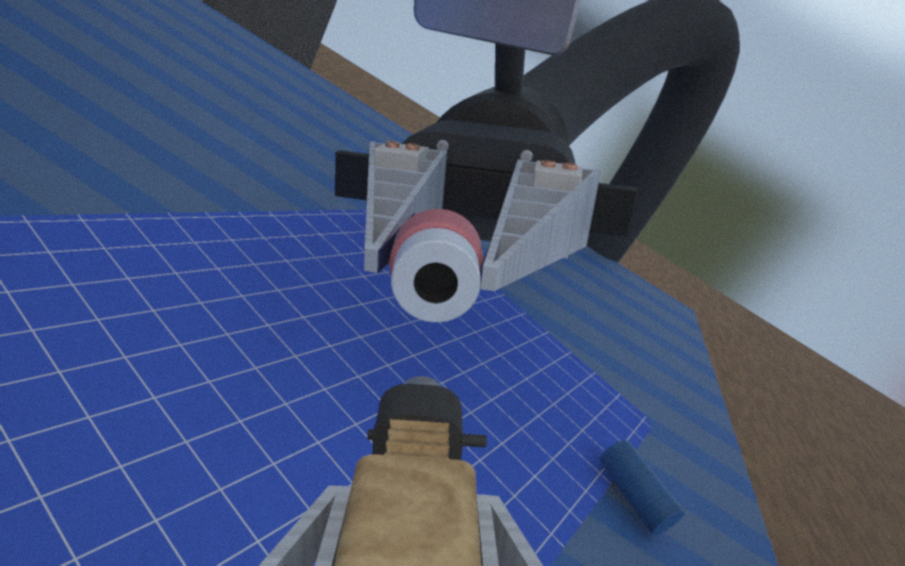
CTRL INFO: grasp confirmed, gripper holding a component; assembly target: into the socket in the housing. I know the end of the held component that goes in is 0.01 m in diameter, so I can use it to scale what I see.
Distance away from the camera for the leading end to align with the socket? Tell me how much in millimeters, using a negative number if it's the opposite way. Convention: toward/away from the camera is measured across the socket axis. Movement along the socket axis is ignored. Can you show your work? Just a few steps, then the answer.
Leading end at (421, 394), socket at (435, 283)
Gap along the axis ≈ 26.9 mm
Pushed straight in, it lands at (426, 335)
Its miss has a component of 52.5 px away from the camera
Scale that way ≈ 3.48 px/mm
Offset = 52.5 / 3.48 = 15.1 mm
Answer: -15.1

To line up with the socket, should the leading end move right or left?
right

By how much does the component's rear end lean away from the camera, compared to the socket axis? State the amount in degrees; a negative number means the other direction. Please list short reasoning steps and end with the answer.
If it were straight, the component would be seen about 35° from end-on
It's seen about 35° from end-on
Its rear end leans 35 - 35 = 0°
Answer: 0

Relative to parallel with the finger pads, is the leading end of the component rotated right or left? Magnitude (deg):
0 deg

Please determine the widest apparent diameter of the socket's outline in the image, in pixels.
45

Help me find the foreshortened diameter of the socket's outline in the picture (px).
41

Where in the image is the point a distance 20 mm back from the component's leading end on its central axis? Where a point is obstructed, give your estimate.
(416, 456)

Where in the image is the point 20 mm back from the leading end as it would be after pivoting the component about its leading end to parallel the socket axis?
(416, 456)
